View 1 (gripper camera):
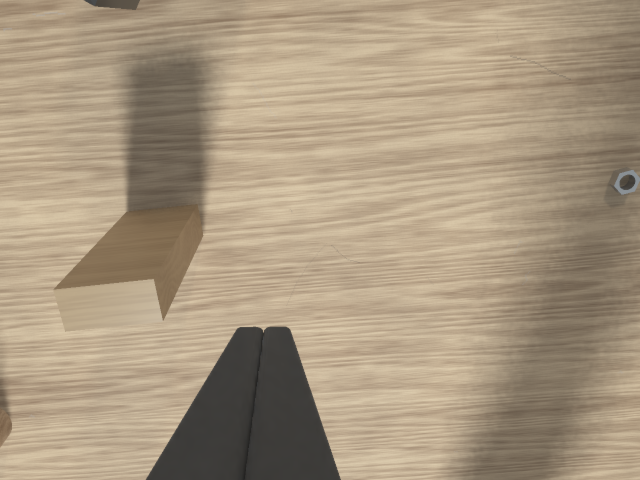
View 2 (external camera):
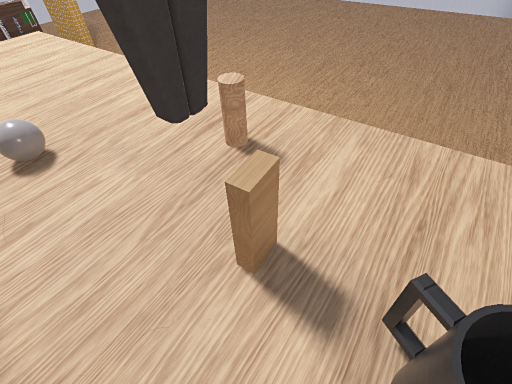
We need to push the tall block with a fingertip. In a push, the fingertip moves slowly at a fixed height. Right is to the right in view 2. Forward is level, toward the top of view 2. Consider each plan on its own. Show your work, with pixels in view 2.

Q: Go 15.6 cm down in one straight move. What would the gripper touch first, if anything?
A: Path of the gripper's tip: (183, 113) to (232, 320)
Height above the table: 18.9 cm to 3.3 cm
Nothing is in the way.
Answer: Nothing

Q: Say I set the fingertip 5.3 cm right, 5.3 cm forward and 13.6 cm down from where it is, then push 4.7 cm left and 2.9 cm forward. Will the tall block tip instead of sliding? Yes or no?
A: Center of mass: (255, 217)
Path: (303, 237) to (242, 209)
The push is 5.3 cm up, and the edge of the base is 1.0 cm past the center of mass.
Tipping takes table friction over about 0.2, and most tables have more.
Answer: Yes
